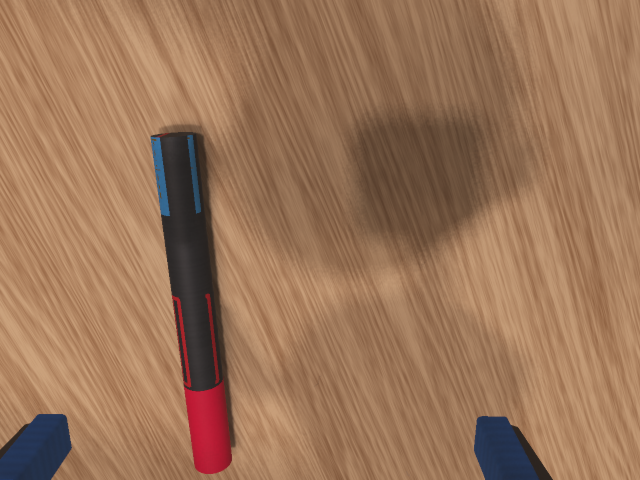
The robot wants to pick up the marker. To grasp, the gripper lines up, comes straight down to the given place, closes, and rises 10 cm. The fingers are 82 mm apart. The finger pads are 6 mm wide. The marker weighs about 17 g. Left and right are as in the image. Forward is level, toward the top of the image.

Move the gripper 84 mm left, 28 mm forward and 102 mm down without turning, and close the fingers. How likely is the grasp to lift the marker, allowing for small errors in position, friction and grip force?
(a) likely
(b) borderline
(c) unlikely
c

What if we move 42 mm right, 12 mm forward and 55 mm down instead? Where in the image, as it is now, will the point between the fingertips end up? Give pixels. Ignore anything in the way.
(431, 278)

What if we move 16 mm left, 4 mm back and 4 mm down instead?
(196, 435)

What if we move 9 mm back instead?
(273, 469)

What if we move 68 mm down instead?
(291, 297)

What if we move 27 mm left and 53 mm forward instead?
(111, 173)

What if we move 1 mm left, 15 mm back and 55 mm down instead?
(287, 358)

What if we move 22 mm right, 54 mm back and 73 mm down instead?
(356, 430)
